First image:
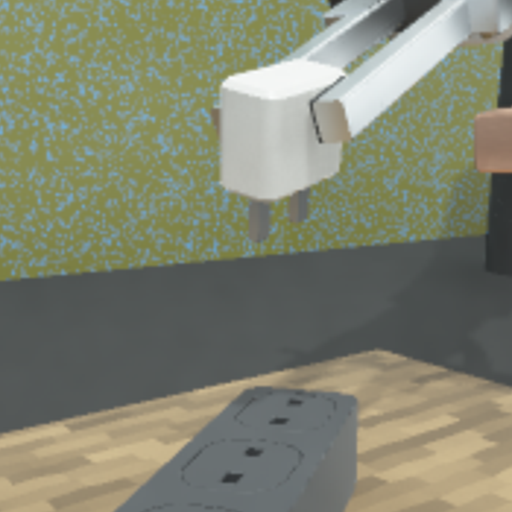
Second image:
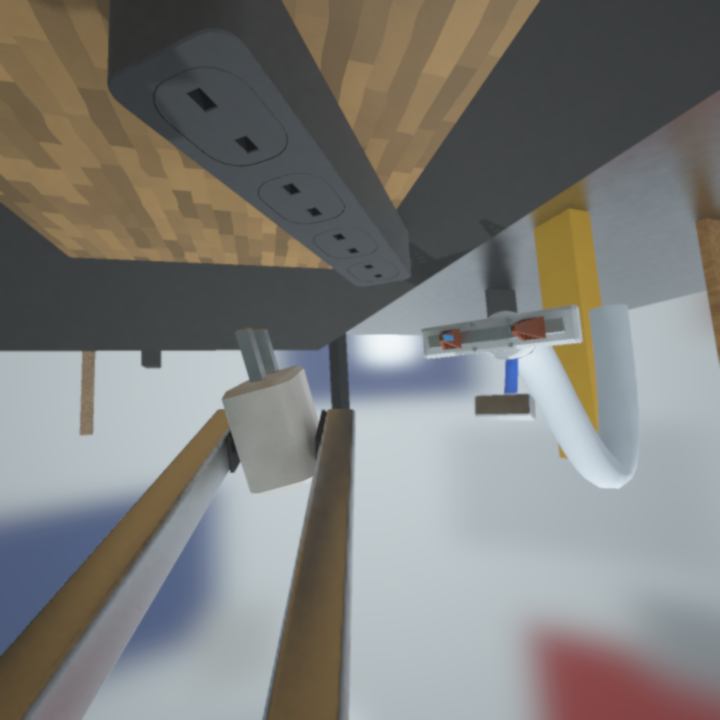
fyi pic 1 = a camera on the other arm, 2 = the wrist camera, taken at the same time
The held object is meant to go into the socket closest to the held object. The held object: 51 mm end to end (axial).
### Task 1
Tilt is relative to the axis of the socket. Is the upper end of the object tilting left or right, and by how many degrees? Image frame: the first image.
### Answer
Right, 3 degrees
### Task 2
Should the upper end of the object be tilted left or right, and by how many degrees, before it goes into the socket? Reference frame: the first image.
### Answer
Left, 3 degrees
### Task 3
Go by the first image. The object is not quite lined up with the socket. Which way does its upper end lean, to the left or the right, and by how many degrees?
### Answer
To the right, 3°
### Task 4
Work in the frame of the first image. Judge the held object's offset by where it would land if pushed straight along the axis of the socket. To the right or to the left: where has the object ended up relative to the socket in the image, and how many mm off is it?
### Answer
To the left, 3.2 mm
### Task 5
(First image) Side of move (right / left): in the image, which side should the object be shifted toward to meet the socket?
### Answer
Right
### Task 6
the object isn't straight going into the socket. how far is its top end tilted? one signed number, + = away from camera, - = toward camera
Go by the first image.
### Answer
-16°
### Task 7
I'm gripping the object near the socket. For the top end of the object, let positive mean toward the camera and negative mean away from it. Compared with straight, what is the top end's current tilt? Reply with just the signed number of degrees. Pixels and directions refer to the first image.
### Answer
16
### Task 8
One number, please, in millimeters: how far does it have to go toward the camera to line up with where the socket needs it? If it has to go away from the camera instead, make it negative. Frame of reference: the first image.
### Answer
-11.6 mm
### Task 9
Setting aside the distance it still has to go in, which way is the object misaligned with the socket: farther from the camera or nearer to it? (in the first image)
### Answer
Nearer
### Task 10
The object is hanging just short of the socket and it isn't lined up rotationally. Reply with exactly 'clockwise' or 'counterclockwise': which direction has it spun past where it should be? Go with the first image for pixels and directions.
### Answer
clockwise
